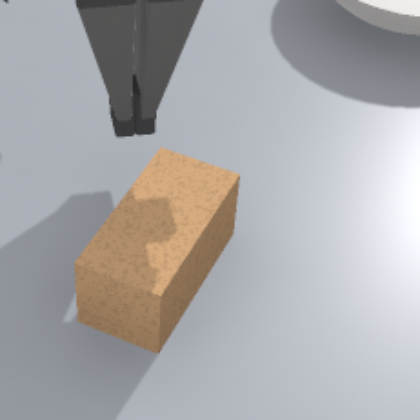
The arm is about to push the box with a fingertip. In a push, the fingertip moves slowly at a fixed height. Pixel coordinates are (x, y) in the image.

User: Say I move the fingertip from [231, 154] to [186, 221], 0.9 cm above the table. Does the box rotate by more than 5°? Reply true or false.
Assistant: false
